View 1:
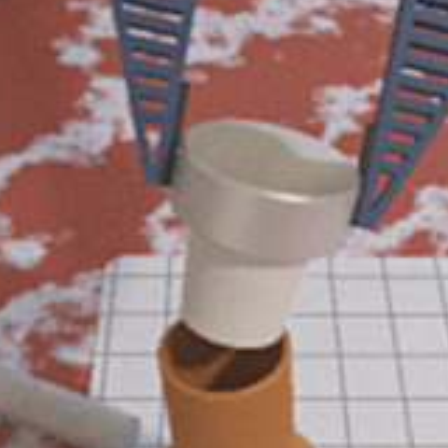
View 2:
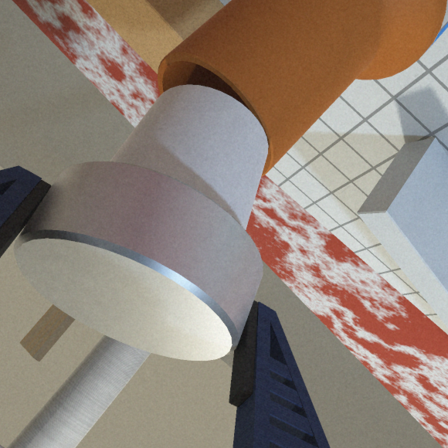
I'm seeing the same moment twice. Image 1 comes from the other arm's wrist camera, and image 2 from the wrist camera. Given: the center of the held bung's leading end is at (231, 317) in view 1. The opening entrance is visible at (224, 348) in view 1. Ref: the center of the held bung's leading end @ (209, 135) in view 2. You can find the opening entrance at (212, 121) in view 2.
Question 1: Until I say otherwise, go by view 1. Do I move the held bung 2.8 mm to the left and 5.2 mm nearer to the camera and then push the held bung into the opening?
No. Swing the held bung's back end 17 degrees to the left and 11 degrees nearer to the camera, pivoting on its leading end. Then make that move, and push it straight in.

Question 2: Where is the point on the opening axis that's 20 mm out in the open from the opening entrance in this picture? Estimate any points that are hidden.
(218, 292)

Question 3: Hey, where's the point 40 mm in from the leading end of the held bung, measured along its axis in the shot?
(265, 182)

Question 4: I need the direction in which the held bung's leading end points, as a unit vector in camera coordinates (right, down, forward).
[-0.22, 0.81, 0.55]

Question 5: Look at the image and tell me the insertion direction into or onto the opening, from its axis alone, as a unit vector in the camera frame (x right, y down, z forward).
[0.06, 0.68, 0.73]

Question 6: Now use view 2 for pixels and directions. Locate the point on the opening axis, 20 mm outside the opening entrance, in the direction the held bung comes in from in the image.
(157, 173)

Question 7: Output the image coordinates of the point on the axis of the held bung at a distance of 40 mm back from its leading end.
(139, 277)

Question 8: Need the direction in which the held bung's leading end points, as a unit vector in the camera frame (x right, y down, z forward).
[0.32, -0.82, 0.48]

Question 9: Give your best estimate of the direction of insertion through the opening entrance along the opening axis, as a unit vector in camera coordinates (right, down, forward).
[0.62, -0.70, 0.34]

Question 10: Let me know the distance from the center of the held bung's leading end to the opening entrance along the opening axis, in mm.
6.1 mm

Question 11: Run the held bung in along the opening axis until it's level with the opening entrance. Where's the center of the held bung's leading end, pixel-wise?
(226, 119)

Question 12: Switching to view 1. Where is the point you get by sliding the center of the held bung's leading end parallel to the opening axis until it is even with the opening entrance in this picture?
(233, 333)

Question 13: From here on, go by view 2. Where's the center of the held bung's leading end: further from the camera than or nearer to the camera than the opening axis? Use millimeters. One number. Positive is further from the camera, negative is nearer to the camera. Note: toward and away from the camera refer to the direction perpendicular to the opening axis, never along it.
-5.6

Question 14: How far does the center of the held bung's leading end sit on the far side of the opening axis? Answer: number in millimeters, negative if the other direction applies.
-5.6
